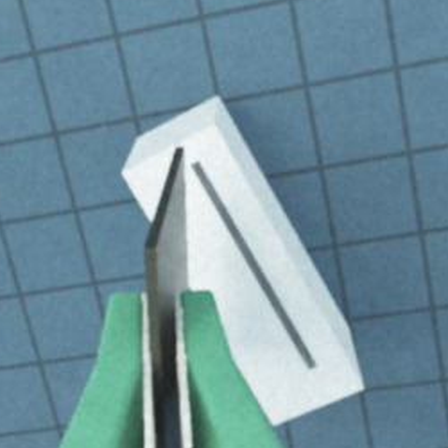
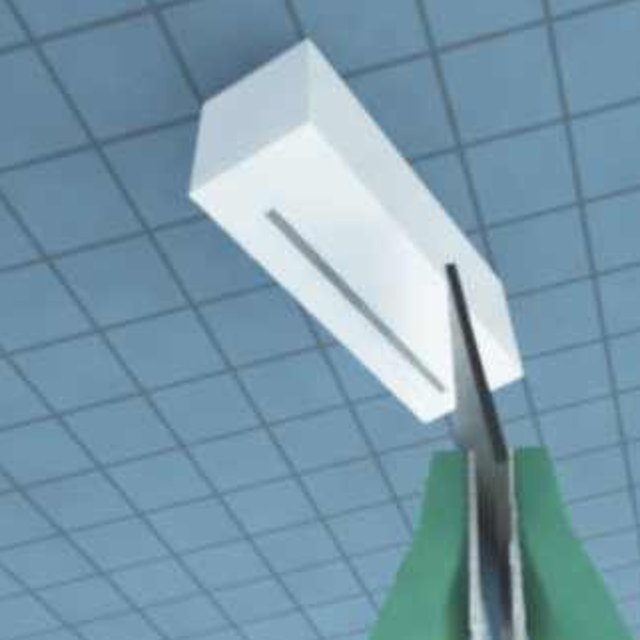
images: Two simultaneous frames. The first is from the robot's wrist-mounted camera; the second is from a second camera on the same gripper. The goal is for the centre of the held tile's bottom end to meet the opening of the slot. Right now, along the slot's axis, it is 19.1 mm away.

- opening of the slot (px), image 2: [365, 311]
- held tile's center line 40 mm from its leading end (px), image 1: [163, 376]
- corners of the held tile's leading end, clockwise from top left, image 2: [444, 266], [455, 264], [470, 492], [461, 494]
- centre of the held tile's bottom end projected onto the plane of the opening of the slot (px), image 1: [189, 240]
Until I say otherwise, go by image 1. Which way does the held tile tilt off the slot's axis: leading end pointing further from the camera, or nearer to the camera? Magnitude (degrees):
nearer, 5°
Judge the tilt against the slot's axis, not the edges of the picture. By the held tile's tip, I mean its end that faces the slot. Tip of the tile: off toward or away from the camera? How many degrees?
Toward, 5°
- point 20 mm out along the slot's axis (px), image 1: [256, 304]
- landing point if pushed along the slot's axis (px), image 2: [447, 326]
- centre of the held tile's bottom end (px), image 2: [458, 391]
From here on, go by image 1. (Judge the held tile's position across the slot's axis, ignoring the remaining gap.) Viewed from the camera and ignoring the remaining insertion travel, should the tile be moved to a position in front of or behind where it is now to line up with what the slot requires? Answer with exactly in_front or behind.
behind
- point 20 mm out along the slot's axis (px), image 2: [371, 380]
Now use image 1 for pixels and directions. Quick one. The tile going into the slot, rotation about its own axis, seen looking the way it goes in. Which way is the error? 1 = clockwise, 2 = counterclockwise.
1
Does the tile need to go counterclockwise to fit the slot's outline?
Yes
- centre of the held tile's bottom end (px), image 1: [184, 272]
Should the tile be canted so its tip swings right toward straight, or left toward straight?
Left
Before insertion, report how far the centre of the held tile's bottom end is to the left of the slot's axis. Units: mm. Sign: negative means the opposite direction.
17.9
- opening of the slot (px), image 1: [255, 268]
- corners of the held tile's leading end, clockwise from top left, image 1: [175, 148], [185, 148], [192, 383], [183, 383]
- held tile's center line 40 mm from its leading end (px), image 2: [496, 551]
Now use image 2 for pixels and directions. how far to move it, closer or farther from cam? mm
closer, 7.8 mm
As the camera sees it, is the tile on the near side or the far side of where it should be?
the far side
